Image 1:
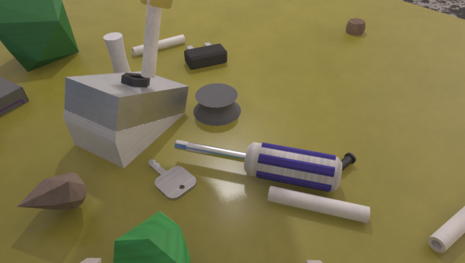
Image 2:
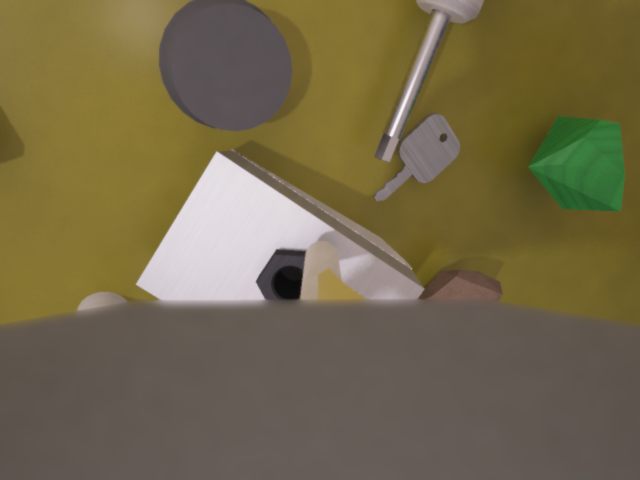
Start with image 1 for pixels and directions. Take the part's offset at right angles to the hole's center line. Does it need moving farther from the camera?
Yes.
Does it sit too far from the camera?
No.
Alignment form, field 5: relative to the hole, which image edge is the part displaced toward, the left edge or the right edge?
Right edge
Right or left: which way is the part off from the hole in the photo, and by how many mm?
Right, 9.1 mm
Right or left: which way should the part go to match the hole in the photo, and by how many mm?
Left, 9.1 mm
